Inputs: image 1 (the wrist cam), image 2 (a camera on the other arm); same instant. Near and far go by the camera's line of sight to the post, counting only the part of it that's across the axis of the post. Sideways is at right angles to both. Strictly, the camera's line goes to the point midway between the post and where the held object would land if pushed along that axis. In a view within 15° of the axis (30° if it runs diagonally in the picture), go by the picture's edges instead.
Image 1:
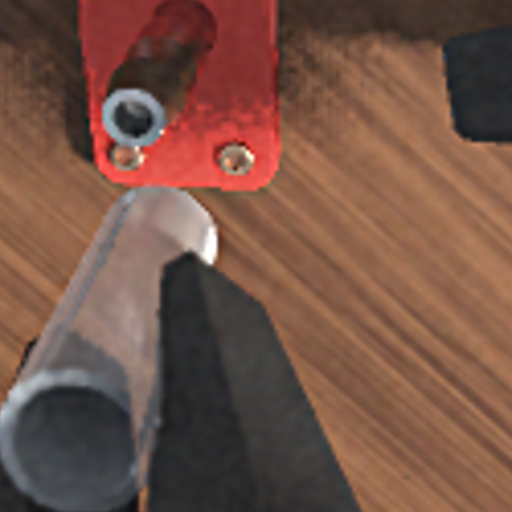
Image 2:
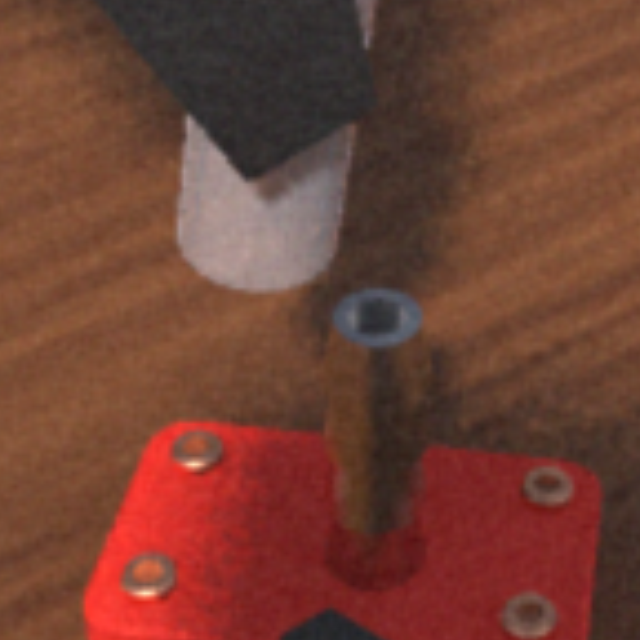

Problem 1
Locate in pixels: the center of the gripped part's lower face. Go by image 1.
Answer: [159, 237]

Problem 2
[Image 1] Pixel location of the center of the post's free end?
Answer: [133, 118]

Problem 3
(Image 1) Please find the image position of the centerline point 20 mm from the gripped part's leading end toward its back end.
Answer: [124, 324]

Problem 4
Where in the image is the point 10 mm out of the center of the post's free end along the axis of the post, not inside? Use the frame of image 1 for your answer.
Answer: [111, 158]

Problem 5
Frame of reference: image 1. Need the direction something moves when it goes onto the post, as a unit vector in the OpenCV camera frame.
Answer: [0.21, -0.36, 0.91]

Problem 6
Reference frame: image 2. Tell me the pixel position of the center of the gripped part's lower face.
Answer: [257, 239]

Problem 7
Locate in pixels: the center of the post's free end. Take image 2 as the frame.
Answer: [377, 316]

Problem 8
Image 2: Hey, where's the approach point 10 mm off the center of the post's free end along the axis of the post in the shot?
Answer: [378, 224]

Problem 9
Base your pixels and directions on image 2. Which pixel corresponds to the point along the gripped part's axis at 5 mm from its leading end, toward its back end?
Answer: [263, 192]

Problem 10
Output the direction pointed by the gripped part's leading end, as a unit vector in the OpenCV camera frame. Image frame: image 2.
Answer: [-0.22, 0.79, 0.58]

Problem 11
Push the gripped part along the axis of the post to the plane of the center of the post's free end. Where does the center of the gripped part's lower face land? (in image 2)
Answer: [261, 344]

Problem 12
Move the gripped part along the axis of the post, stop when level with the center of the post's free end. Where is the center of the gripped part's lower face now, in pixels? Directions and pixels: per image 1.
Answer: [180, 187]

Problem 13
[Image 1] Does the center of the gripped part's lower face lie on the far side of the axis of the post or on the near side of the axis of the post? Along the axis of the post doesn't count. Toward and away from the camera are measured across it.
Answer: Far side

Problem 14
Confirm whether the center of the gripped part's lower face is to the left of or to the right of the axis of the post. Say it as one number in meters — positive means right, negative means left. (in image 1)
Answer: +0.0085

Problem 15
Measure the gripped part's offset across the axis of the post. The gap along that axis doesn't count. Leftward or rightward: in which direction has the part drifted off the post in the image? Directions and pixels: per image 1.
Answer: Rightward

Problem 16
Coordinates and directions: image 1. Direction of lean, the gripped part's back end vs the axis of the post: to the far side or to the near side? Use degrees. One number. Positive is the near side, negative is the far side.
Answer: +9

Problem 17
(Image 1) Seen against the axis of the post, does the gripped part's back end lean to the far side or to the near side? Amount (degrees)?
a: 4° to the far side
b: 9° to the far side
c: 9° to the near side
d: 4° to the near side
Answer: c

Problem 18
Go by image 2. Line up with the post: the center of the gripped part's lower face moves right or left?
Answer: Right

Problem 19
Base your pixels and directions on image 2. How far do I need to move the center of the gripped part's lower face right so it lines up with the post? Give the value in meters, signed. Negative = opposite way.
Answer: +0.0097
